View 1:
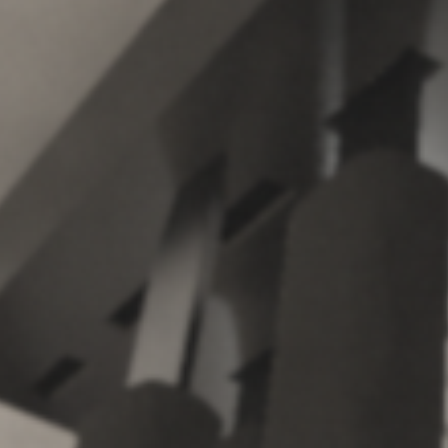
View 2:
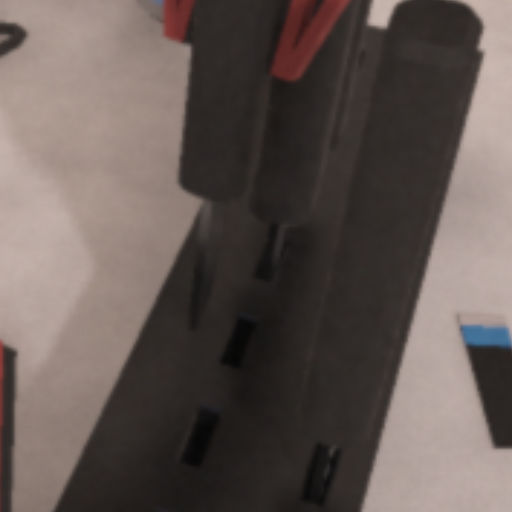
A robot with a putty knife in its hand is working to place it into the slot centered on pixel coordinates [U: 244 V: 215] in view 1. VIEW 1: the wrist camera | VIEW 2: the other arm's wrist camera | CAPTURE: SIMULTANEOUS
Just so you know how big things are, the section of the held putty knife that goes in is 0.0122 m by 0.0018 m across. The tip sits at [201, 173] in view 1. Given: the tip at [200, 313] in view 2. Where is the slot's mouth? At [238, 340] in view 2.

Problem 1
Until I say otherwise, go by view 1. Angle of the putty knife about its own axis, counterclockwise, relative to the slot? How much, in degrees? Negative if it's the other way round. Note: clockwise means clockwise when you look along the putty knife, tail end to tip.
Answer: -1
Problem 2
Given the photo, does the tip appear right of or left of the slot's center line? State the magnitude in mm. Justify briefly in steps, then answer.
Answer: Tip at [201, 173], slot at [244, 215]
Gap along the axis ≈ 0.3 mm
Pushed straight in, it lands at [201, 171]
Its miss has a component of 49.0 px left
Scale that way ≈ 7.99 px/mm
Offset = 49.0 / 7.99 = 6.1 mm
=> 6.1 mm left
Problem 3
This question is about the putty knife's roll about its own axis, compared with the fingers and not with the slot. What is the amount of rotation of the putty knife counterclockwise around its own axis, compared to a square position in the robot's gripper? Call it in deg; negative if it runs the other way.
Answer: 9
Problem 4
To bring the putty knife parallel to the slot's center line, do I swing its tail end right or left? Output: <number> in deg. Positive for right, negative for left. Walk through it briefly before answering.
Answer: Tip at [201, 173]
30 mm back along its center line: [160, 376]
If it were straight, that would be at [167, 374]
The difference has a component of 7.4 px left
At about 8.87 px/mm, that's 7.4 / 8.87 = 0.8 mm
Its tail end leans asin(0.8 / 30) = 2° that way, so its tip points right
=> 2
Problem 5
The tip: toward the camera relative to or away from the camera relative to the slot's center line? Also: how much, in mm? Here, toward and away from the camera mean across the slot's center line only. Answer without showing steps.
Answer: 7.6 mm toward
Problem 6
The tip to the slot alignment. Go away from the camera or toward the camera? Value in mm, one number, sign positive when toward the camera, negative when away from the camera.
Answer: -7.6
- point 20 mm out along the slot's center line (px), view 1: [225, 343]
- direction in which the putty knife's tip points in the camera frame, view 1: [0.24, -0.86, 0.46]
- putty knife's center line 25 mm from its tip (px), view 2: [212, 218]
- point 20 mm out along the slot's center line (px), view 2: [253, 262]
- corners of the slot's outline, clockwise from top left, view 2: [238, 314], [257, 319], [238, 366], [219, 361]
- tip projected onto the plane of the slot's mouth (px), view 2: [200, 314]
